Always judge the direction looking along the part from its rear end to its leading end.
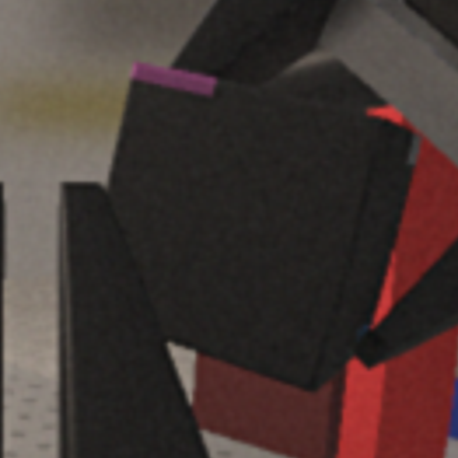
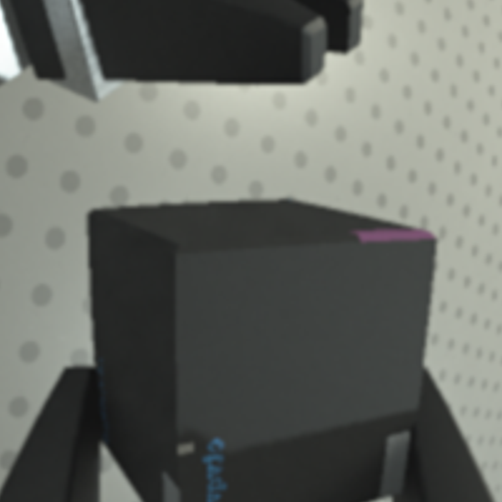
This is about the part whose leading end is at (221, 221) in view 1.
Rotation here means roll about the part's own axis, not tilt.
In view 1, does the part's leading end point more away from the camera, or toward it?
toward
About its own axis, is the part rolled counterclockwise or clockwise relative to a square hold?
clockwise
